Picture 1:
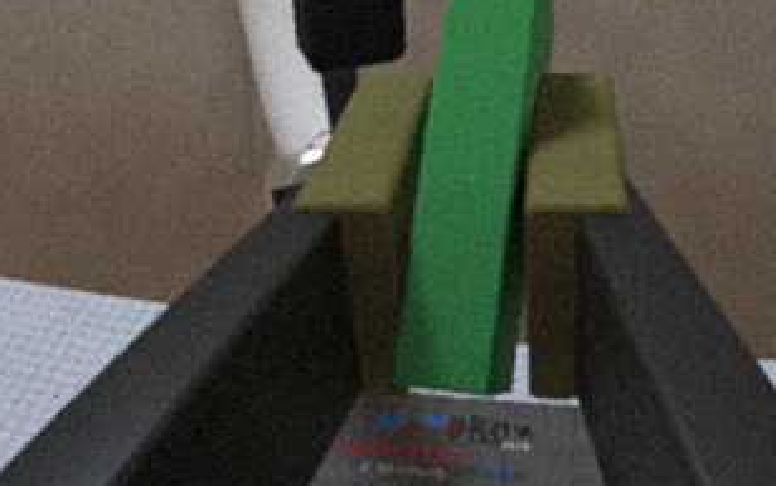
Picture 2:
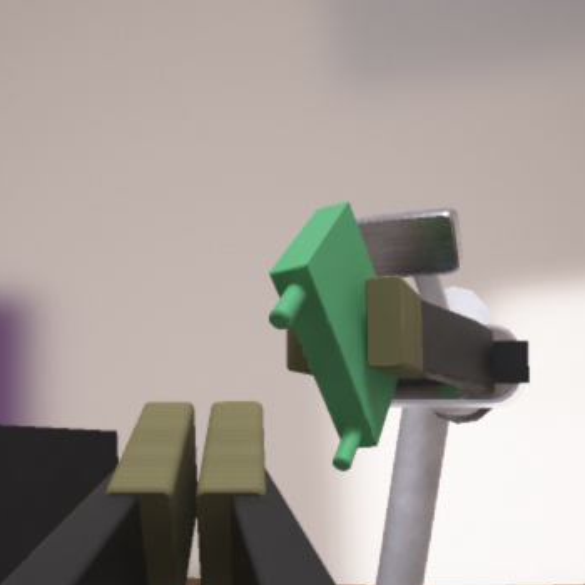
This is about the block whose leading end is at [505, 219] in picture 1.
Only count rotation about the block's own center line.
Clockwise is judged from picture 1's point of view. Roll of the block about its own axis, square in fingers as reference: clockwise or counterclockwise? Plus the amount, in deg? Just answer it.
6.2 degrees clockwise
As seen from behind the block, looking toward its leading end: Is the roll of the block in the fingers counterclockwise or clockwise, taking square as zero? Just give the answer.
Clockwise
